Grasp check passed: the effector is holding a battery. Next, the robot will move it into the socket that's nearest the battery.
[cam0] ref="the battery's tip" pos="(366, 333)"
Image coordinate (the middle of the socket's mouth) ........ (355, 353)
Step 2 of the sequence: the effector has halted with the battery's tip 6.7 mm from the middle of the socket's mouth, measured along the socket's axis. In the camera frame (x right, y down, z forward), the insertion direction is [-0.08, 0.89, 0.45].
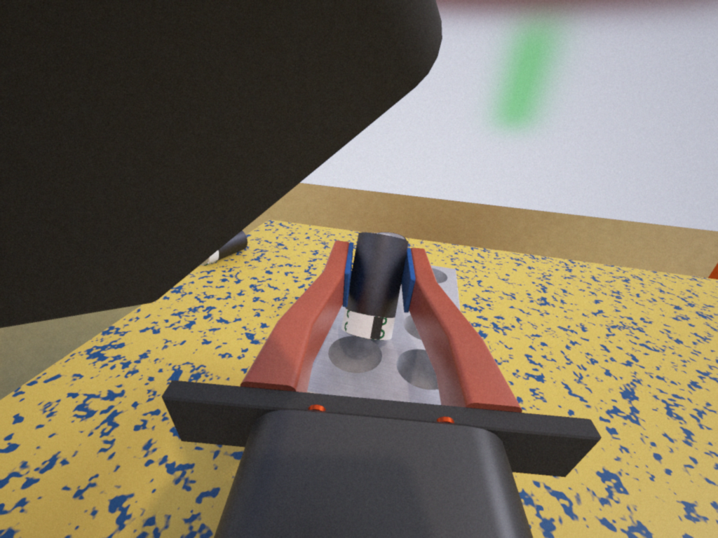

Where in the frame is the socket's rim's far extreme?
(357, 336)
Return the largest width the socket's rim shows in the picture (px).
54 px
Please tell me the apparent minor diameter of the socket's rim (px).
37 px
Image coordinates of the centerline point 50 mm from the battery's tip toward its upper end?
(383, 237)
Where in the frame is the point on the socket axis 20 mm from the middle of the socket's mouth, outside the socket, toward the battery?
(358, 320)
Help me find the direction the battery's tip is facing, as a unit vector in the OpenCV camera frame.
[-0.18, 0.98, 0.00]
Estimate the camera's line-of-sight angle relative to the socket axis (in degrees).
49 deg
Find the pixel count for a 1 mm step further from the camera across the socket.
1.4
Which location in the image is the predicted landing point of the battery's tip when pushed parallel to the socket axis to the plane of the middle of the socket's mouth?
(365, 343)
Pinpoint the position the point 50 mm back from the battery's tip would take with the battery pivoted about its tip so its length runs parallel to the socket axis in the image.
(376, 242)
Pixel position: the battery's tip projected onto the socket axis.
(356, 342)
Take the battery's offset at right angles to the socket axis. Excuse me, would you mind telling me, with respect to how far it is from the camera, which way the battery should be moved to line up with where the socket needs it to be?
Nearer the camera
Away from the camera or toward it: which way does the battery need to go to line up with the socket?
toward
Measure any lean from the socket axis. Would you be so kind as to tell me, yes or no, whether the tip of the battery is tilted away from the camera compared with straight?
No
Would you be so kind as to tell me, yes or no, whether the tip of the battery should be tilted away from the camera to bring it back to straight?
Yes
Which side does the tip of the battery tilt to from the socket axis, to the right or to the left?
left
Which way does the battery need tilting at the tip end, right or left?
Right
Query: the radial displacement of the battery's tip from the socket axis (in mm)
9.1 mm
